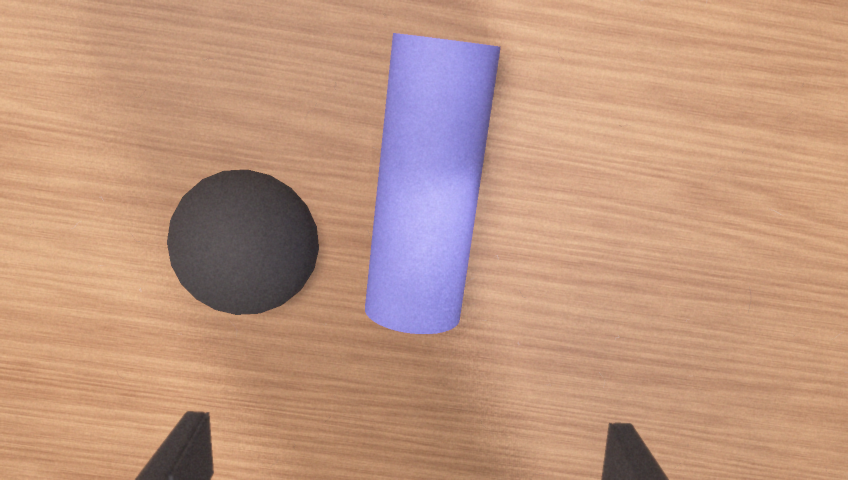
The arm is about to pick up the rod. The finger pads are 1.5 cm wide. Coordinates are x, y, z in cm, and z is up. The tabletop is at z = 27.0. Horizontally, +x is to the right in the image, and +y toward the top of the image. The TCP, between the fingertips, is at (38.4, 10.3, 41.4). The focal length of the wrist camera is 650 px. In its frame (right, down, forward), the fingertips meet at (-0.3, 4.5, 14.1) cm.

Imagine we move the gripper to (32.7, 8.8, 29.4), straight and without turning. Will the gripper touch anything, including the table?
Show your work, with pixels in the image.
Path of the gripper's tip: (409, 447) to (270, 302)
Height above the table: 14.4 cm to 2.4 cm
After 11.8 cm, a finger hits the rod at (405, 331).
Answer: Yes.
